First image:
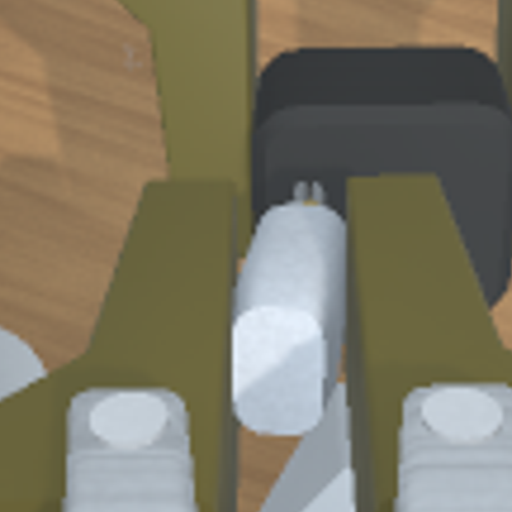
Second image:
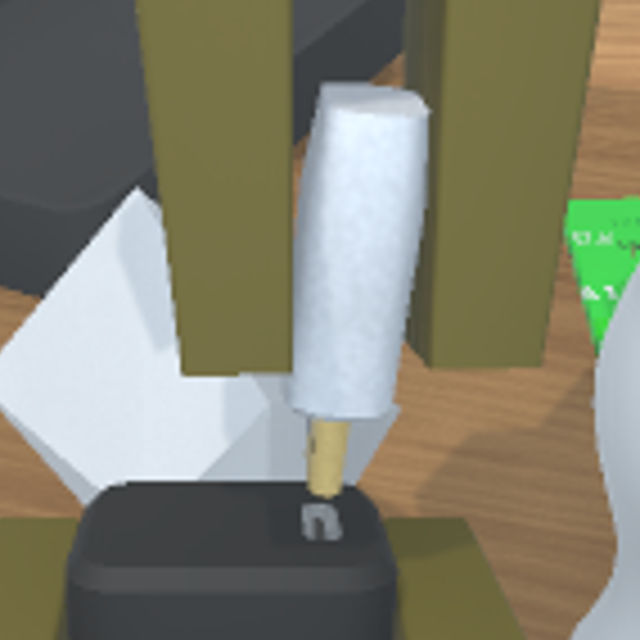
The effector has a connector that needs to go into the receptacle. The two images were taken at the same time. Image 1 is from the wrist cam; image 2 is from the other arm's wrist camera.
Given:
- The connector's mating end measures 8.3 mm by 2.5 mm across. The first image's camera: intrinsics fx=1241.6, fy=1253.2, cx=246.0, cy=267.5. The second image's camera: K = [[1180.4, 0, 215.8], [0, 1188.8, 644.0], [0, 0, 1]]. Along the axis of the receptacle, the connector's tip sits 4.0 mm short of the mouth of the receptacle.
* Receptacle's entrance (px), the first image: [309, 220]
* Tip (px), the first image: [309, 241]
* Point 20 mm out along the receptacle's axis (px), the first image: [308, 338]
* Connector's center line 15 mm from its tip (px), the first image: [294, 305]
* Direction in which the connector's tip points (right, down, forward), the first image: [0.13, -0.37, 0.92]
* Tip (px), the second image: [321, 474]
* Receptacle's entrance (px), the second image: [320, 521]
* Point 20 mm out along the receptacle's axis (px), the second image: [330, 261]
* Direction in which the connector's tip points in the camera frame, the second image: [-0.08, 0.82, 0.57]
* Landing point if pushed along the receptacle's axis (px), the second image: [320, 521]
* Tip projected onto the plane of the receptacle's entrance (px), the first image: [309, 220]
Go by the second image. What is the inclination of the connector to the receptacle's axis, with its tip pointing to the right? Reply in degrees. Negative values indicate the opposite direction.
-5
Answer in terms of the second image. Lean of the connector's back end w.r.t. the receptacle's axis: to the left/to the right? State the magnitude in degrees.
5 deg right
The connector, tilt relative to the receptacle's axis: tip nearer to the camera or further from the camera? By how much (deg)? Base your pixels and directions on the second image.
9 deg further
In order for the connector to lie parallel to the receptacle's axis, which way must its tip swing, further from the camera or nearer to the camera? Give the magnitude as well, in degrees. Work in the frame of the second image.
9 deg nearer
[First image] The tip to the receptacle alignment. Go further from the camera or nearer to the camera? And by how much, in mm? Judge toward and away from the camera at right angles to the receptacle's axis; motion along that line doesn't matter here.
0.0 mm
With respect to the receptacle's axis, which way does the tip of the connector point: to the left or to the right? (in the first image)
Right
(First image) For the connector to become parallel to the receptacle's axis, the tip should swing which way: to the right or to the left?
Left
